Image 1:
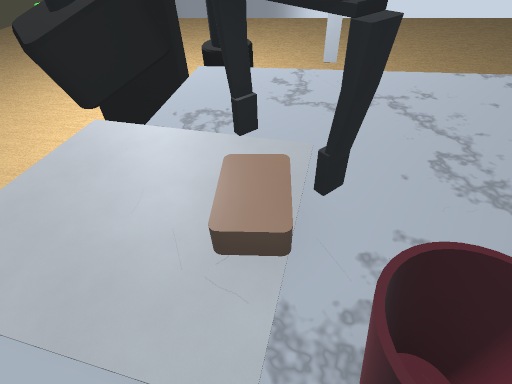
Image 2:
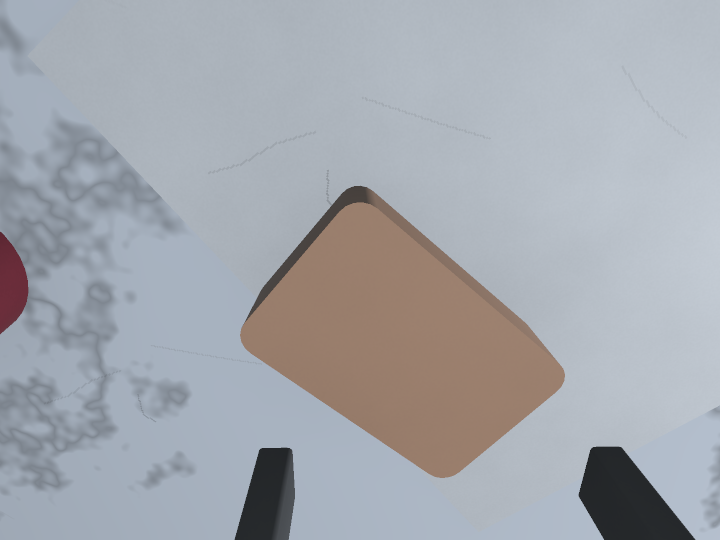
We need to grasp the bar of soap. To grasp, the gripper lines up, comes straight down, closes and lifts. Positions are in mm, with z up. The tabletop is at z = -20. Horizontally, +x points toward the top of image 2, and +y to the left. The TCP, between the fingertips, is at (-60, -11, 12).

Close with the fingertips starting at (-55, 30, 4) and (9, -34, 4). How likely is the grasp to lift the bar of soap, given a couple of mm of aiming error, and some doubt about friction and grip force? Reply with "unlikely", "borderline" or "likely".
borderline
